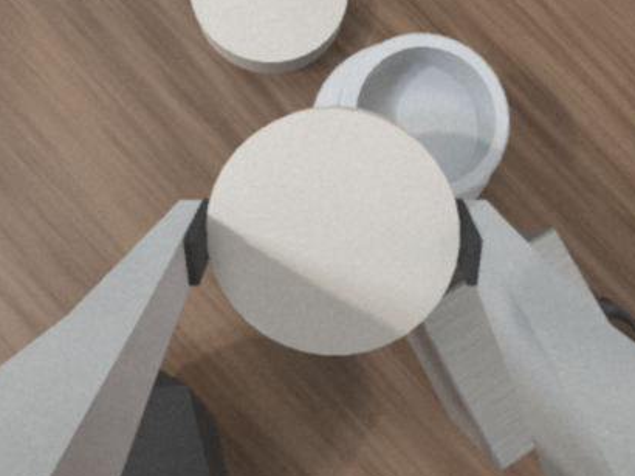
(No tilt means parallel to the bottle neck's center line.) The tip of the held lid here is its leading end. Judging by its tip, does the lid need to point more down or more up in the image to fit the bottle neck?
down
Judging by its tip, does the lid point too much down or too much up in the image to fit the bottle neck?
up
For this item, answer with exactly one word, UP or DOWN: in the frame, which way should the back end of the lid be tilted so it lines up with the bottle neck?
UP
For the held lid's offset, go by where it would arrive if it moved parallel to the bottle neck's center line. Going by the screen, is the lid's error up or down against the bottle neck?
The error is down on the screen.
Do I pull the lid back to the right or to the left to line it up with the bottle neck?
right
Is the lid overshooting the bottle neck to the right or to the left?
left
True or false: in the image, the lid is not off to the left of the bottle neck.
False
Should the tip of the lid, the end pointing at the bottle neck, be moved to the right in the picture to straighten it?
No
